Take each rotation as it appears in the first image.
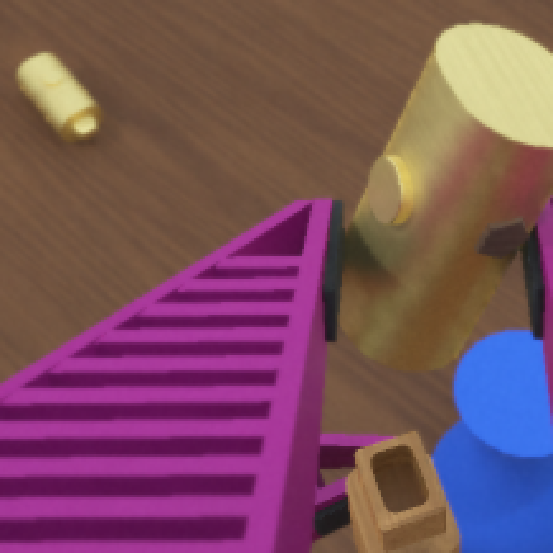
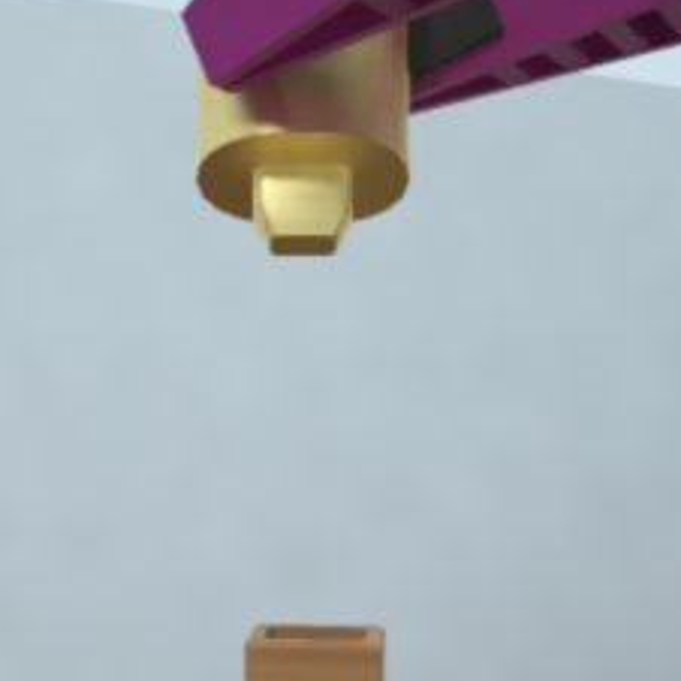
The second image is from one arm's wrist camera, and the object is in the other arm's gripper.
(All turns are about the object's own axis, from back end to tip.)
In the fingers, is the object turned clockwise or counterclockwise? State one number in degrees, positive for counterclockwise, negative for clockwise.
24
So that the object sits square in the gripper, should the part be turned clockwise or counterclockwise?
Clockwise
